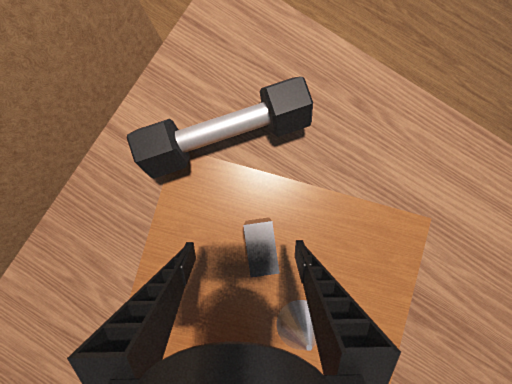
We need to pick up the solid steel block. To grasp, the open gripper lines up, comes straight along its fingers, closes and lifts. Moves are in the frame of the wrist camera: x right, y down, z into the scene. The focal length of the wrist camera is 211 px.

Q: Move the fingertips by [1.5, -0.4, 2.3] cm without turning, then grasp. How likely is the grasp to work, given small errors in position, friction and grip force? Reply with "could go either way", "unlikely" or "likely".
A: could go either way

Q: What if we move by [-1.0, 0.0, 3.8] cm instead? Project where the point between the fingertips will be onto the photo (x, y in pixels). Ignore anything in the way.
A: [237, 239]

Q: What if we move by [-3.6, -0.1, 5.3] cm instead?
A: [215, 235]
